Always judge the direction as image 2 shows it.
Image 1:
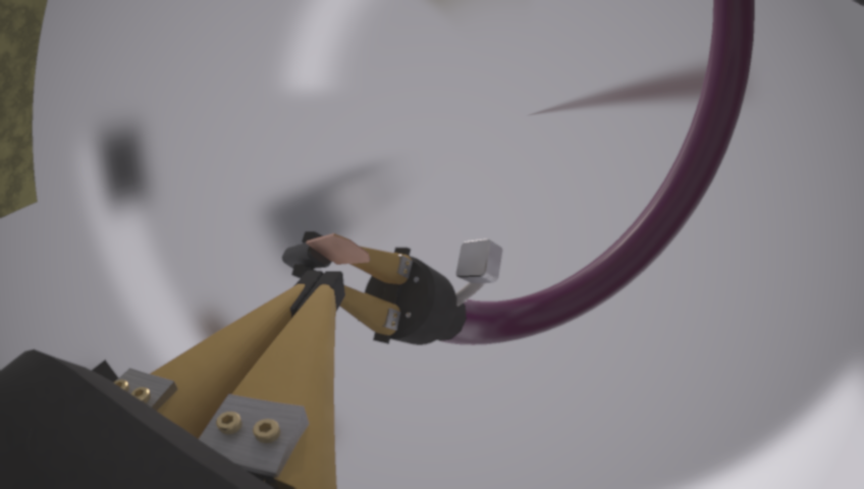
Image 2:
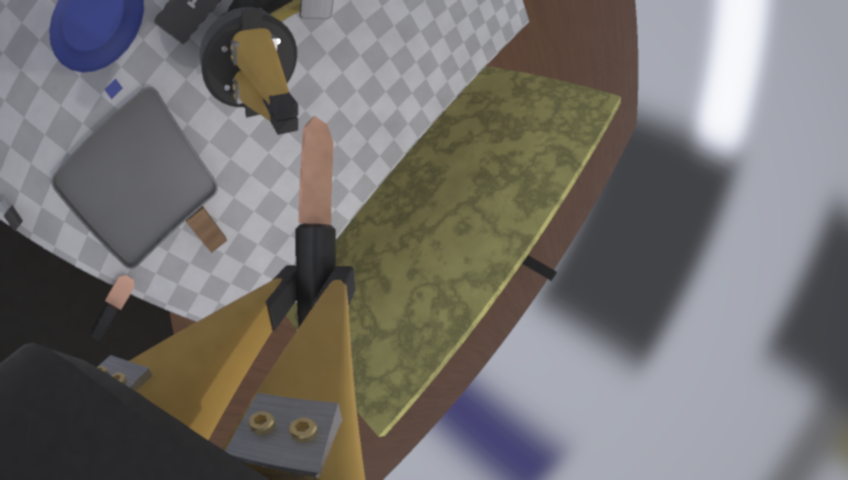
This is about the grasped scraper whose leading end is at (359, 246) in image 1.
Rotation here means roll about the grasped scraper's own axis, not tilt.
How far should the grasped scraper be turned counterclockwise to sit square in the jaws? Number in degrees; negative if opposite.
-13
